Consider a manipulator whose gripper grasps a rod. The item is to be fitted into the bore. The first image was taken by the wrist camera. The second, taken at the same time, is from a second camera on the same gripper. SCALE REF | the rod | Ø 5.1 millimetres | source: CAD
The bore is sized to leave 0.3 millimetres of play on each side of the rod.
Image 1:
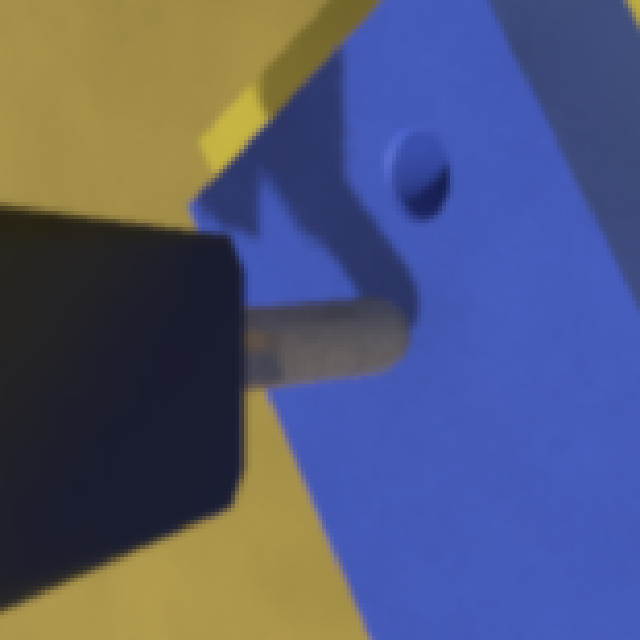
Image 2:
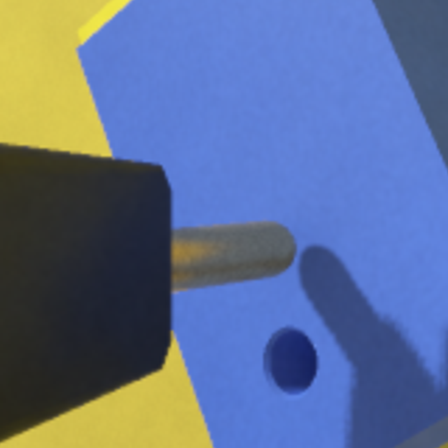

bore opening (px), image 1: (416, 174)
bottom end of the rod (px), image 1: (399, 332)
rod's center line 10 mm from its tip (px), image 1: (271, 346)
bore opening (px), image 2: (290, 363)
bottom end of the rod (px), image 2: (288, 246)
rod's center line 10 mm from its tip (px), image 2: (191, 258)
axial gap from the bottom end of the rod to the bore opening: 1.6 mm
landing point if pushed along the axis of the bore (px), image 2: (300, 246)
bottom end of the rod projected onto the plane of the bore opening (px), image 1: (418, 329)
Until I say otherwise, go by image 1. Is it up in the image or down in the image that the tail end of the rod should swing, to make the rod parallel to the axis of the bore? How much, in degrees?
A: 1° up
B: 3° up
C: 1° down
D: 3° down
D
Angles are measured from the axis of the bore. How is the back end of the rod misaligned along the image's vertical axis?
Tilted up
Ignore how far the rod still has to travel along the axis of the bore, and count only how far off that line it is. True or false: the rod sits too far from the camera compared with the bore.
True
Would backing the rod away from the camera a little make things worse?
Yes
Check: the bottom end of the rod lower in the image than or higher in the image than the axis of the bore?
lower
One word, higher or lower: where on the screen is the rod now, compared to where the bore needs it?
lower
